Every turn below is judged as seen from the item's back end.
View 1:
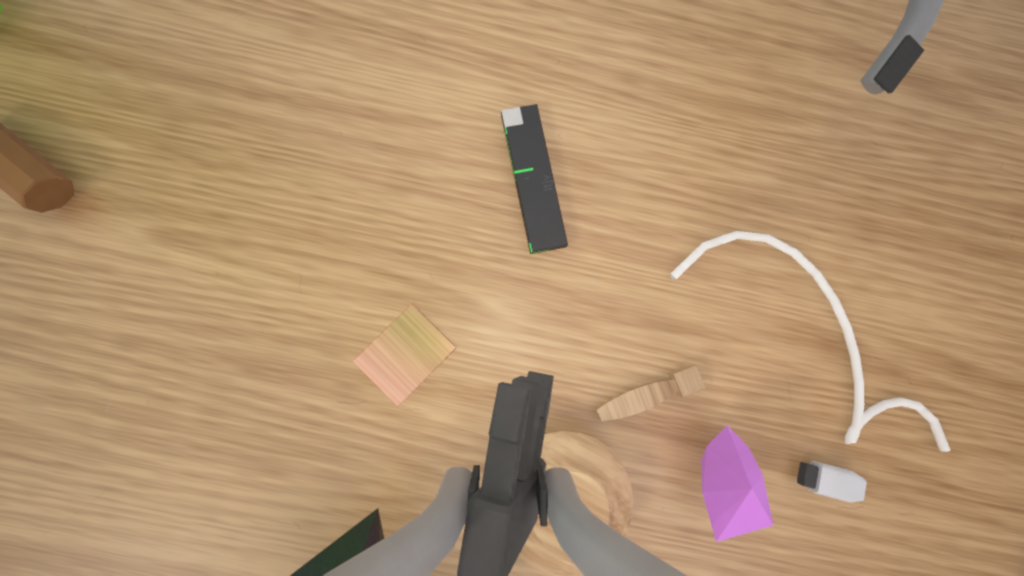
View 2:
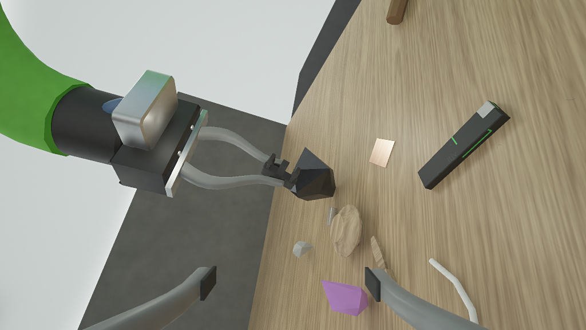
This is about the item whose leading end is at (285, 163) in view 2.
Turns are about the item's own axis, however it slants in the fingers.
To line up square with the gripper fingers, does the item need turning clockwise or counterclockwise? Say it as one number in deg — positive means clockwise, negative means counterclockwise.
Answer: 16
